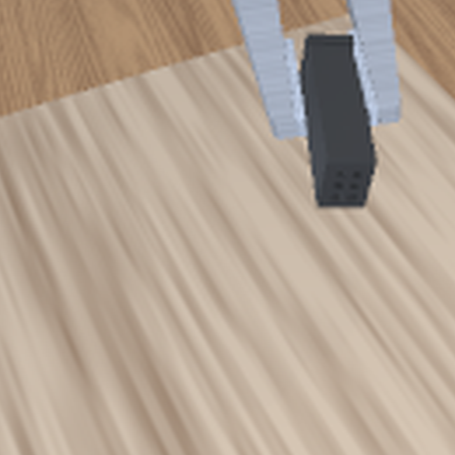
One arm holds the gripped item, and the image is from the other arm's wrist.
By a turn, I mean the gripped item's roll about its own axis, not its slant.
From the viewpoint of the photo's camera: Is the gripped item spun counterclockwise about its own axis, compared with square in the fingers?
no

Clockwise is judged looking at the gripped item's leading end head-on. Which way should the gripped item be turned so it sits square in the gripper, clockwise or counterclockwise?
counterclockwise

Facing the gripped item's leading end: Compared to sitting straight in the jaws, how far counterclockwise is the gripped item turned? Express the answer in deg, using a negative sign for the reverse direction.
-14

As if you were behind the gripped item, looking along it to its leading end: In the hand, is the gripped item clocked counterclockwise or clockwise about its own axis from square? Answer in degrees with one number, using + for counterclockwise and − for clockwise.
14
